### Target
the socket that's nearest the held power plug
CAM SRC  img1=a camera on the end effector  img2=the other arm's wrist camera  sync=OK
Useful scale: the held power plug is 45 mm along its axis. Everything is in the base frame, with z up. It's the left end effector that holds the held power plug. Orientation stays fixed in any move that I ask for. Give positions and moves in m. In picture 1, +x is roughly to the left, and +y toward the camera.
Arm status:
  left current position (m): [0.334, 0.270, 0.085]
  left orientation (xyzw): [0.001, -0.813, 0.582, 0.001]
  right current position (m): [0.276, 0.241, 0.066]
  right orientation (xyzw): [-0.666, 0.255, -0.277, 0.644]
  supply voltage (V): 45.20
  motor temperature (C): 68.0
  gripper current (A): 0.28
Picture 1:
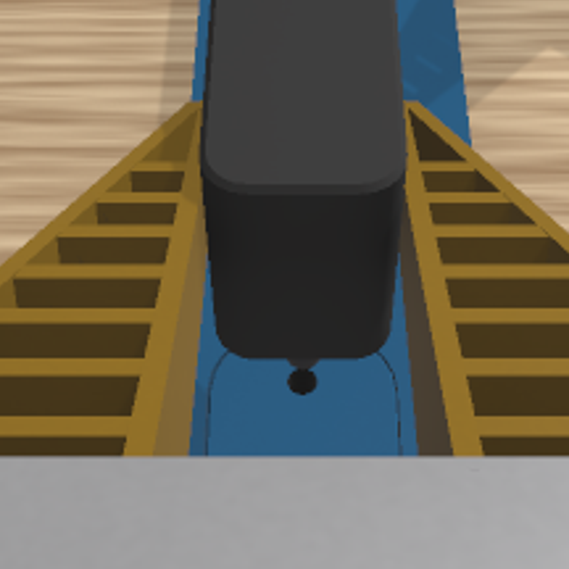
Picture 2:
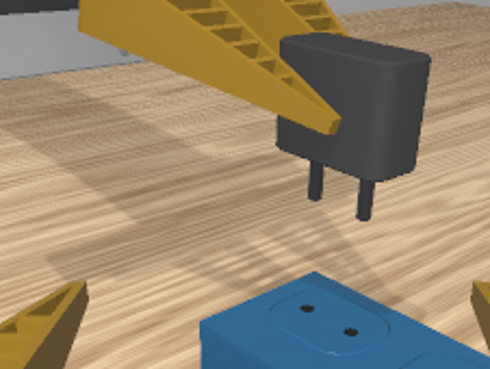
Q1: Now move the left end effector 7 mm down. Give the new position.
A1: [0.334, 0.270, 0.078]
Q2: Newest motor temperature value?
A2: 68.0 C
